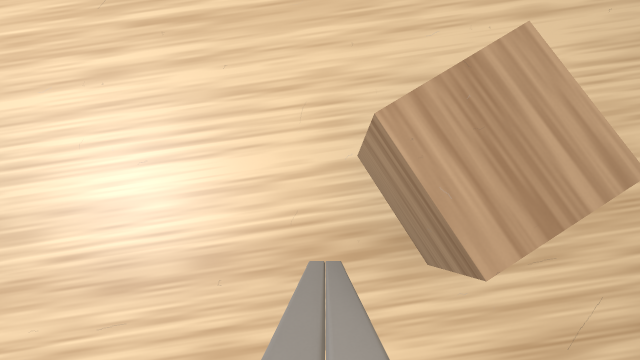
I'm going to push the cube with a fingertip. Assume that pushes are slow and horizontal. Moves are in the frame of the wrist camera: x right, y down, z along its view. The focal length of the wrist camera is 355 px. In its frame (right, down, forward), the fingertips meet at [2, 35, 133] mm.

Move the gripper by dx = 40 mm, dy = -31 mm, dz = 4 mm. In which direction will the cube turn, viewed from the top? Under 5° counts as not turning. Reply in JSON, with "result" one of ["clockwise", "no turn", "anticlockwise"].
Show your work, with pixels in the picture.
The push goes from [325, 272] to [427, 191].
In the picture, it goes mostly right.
The center of mass is at [469, 163]. Projected to the push's height, it's at [460, 168].
The push's line passes through the center of mass.
Pushing right, through the center of mass, slides it with almost no turn.
Answer: {"result": "no turn"}

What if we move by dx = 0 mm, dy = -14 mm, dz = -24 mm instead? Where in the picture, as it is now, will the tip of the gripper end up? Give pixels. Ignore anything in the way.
[326, 248]

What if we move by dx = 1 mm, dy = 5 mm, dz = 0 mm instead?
[328, 286]

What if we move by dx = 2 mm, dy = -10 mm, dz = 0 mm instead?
[329, 246]
